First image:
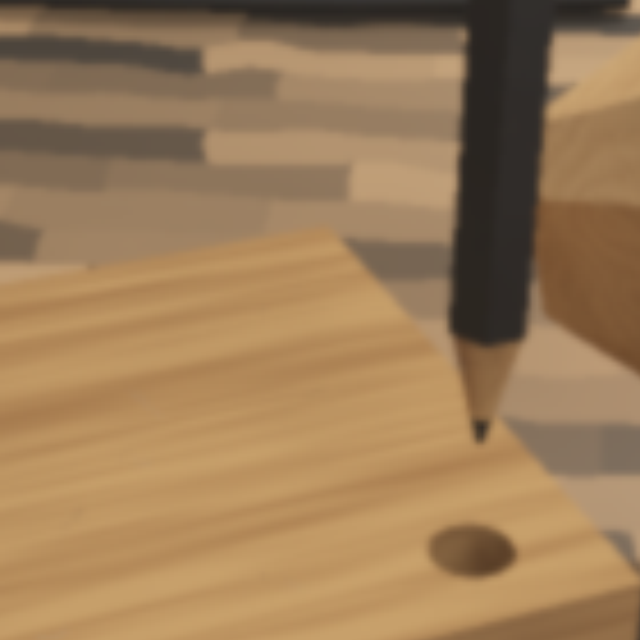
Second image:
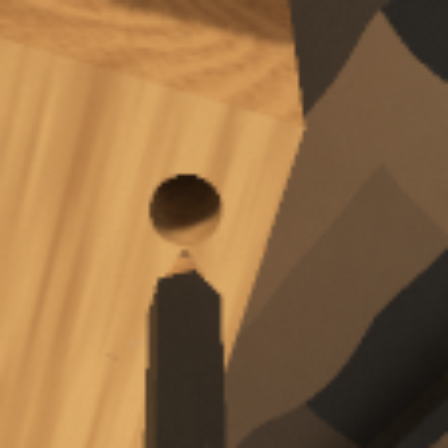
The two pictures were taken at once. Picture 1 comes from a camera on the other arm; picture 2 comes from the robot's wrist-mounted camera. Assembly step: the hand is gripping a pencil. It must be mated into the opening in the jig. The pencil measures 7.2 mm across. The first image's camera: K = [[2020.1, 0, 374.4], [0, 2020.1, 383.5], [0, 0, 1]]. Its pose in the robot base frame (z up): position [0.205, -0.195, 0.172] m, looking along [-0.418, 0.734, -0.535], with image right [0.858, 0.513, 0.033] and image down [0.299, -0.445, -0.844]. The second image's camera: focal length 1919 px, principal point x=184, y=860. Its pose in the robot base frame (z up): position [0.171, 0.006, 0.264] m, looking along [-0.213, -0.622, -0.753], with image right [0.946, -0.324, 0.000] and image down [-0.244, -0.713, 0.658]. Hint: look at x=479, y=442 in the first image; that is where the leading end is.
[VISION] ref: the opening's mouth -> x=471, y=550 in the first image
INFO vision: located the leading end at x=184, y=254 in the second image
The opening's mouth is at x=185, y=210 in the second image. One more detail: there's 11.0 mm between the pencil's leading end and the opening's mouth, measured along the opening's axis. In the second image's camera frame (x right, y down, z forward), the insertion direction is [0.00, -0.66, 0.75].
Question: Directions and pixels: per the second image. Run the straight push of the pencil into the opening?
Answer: Yes. It's lined up and straight, so guide it straight in.
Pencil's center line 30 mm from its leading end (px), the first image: x=504, y=108
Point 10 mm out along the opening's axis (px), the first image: x=478, y=453
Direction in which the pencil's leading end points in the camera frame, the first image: [-0.03, 0.84, 0.53]
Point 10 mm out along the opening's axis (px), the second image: x=185, y=251
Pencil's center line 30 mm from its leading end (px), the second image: x=184, y=398
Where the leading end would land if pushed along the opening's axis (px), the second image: x=184, y=209
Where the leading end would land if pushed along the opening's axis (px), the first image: x=471, y=549

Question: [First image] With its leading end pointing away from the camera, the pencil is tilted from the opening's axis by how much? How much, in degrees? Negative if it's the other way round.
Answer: 0
